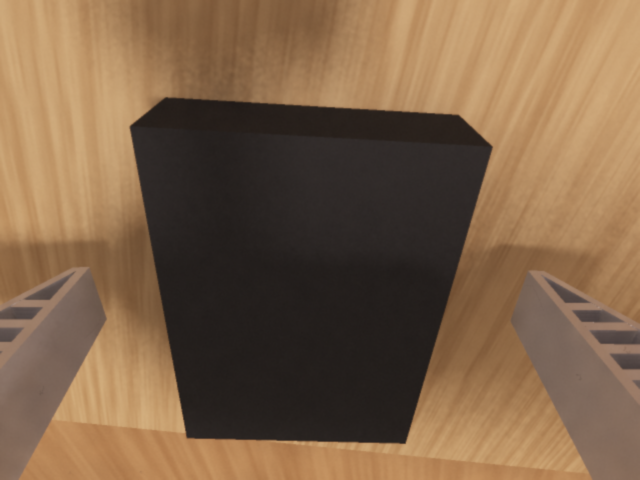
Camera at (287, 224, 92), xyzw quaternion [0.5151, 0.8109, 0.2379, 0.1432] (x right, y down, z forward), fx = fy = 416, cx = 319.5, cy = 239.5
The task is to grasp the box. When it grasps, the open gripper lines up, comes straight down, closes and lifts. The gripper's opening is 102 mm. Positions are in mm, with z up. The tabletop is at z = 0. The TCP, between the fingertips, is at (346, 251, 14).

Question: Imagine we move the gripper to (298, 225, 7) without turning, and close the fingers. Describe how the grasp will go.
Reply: The fingers miss it, and close on air.
